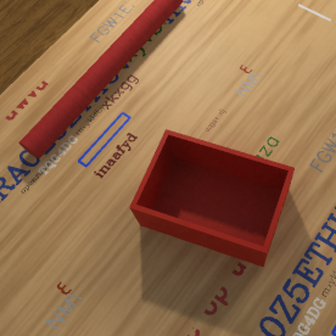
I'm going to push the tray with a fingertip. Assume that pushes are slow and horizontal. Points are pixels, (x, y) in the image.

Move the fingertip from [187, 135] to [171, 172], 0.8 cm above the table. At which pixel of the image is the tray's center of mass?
[214, 200]

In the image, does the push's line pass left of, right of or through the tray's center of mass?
Left of it

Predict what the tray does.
It slides, and turns counterclockwise by about 20° (seen from above).
